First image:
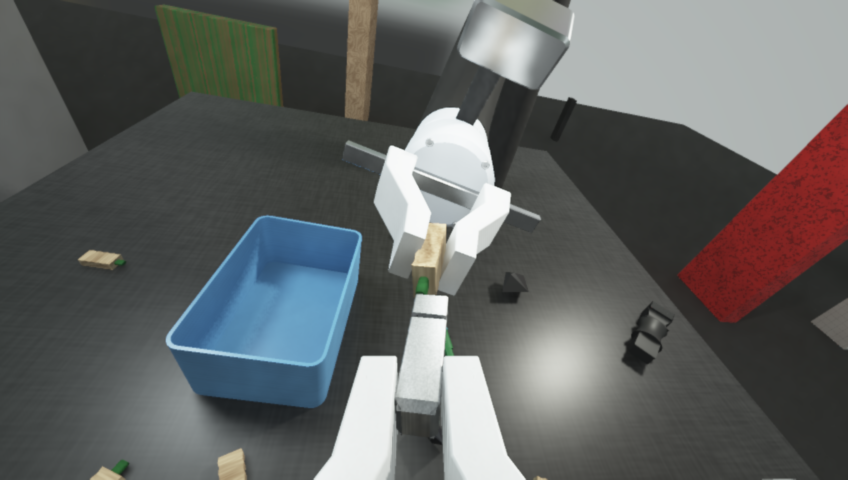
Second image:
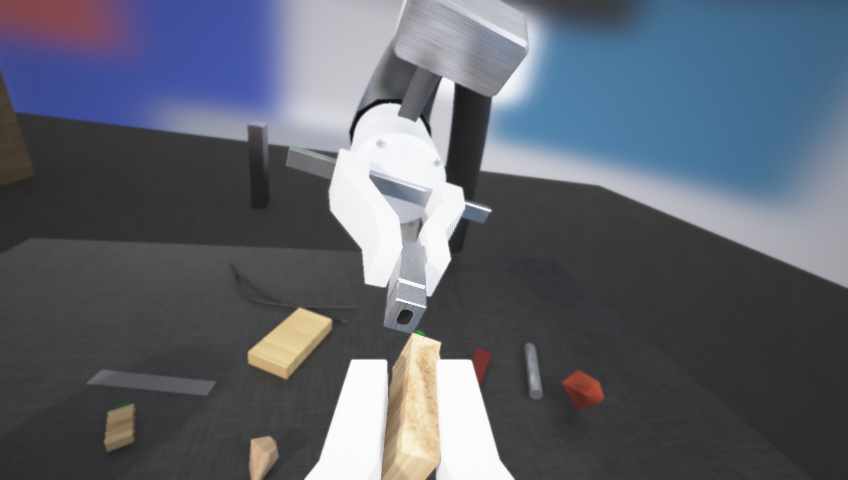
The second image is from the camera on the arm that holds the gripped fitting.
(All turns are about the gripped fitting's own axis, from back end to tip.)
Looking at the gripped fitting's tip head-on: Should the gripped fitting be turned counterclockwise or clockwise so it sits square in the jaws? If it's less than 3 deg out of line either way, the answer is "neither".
clockwise
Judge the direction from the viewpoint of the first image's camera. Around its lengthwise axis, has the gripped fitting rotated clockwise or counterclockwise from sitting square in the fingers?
counterclockwise
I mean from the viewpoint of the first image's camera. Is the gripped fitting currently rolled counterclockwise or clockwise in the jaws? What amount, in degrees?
counterclockwise, 22 deg
